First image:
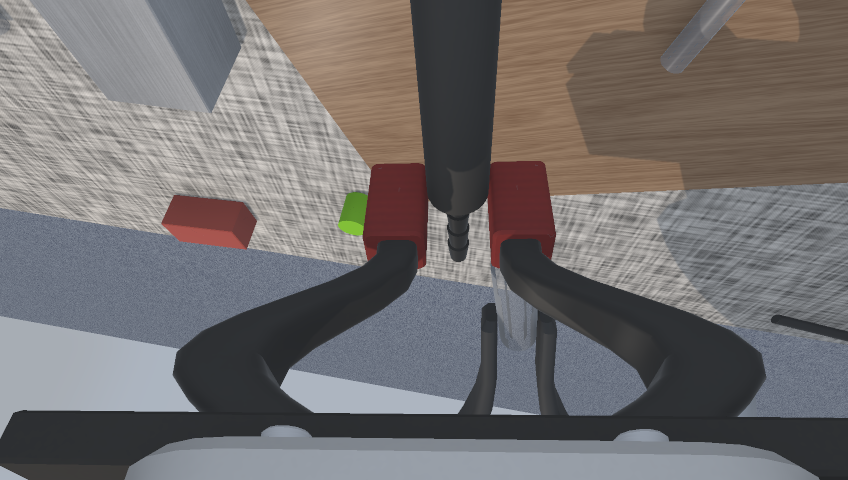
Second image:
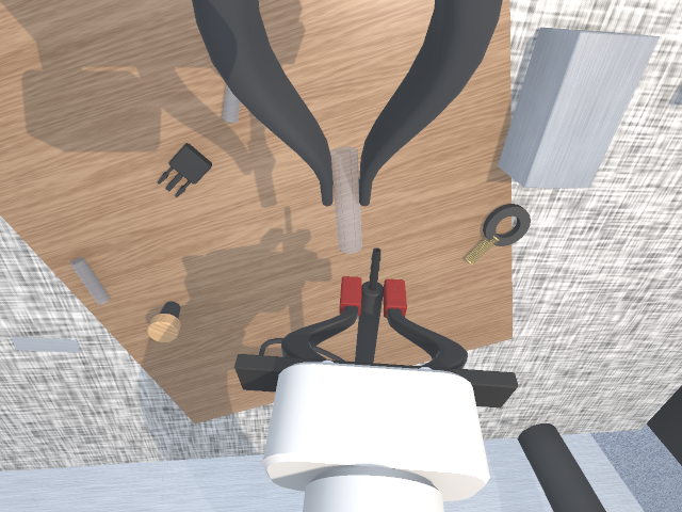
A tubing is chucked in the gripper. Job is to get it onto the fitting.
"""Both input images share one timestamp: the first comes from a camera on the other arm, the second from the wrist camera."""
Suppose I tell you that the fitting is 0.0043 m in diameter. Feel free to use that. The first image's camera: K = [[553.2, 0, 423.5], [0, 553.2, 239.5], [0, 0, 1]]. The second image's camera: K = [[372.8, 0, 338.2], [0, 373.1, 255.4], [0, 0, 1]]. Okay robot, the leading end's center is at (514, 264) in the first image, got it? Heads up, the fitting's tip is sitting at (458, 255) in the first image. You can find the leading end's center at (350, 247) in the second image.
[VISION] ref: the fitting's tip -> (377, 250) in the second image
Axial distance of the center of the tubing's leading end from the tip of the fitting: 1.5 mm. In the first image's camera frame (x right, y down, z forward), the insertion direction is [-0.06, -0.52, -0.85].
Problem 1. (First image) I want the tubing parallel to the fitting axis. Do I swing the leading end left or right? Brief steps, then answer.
Leading end at (514, 264)
30 mm back along its center line: (517, 317)
If it were straight, that would be at (504, 321)
The difference has a component of 12.3 px right
At about 4.01 px/mm, that's 12.3 / 4.01 = 3.1 mm
Its tail end leans asin(3.1 / 30) = 6° that way, so its leading end points left
Final answer: Right

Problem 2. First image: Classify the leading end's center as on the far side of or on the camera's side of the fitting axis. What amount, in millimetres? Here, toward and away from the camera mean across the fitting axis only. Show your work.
The first image: leading end at (514, 264), fitting at (458, 255)
The second image: leading end at (350, 247), fitting at (377, 250)
Let g be the gap along the axis, d the offset away from the first image's camera, and s the offset to the right in the first image
s ≈ 11.5 mm
In the first image it looks 2.0 mm out along the axis: 0.5 g - 0.86 d + 0.09 s = 2.0
In the second image it looks -0.2 mm out along the axis: 0.8 g + 0.58 d - 0.11 s = -0.2
Solving: g = 1.5 mm, d = -0.2 mm
Final answer: Camera's side, 0.2 mm

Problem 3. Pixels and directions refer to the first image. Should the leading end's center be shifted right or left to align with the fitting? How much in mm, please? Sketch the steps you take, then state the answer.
Leading end at (514, 264), fitting at (458, 255)
Gap along the axis ≈ 1.5 mm
Pushed straight on, it lands at (514, 260)
Its miss has a component of 56.7 px right
Scale that way ≈ 4.92 px/mm
Offset = 56.7 / 4.92 = 11.5 mm
Final answer: Left, 11.5 mm

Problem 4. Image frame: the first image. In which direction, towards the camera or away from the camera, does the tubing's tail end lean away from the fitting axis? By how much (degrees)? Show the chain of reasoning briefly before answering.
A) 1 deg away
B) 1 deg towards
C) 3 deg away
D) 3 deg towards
Leading end at (514, 264)
30 mm back along its center line: (517, 317)
If it were straight, that would be at (504, 321)
The difference has a component of 5.0 px away from the camera
At about 3.67 px/mm, that's 5.0 / 3.67 = 1.4 mm
Its tail end leans asin(1.4 / 30) = 3° that way, so its leading end points towards the camera
Final answer: C
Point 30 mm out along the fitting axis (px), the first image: (459, 314)
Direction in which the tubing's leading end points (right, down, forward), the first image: [-0.16, -0.49, -0.86]
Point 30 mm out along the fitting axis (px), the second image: (384, 187)
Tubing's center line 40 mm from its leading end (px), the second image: (344, 157)
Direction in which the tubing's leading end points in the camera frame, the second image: [0.08, 0.81, 0.58]
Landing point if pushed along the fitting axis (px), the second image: (350, 250)

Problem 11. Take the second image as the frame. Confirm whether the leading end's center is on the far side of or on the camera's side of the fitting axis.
Camera's side

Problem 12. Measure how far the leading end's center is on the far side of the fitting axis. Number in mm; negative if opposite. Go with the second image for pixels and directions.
-1.9
